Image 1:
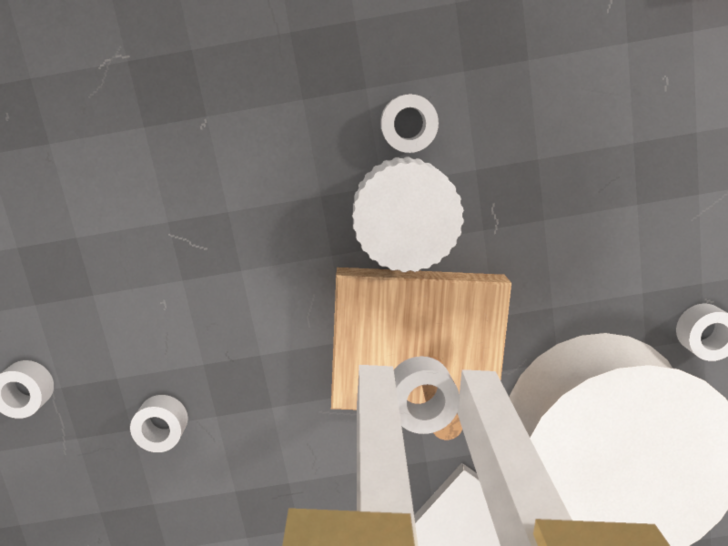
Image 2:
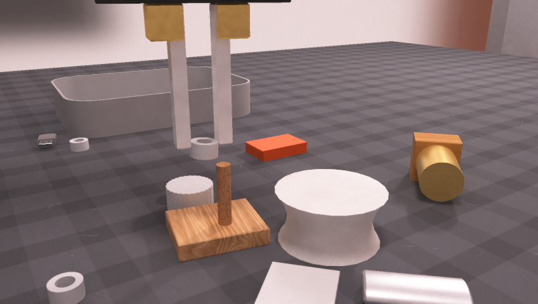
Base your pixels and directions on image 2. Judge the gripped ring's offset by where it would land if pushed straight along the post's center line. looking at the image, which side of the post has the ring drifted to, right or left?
left
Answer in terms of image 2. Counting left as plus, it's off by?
11.2 mm
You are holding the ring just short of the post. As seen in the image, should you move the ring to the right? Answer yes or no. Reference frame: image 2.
Yes
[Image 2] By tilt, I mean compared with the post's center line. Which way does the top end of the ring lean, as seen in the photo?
Right
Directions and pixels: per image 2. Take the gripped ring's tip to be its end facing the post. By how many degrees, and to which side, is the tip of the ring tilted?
4.4° to the left
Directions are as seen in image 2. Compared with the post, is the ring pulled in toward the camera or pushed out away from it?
Pushed out
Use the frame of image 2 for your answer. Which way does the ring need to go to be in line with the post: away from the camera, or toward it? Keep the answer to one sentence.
It needs to go toward the camera.
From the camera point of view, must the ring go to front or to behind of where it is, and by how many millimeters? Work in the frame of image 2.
To front, 9.7 mm
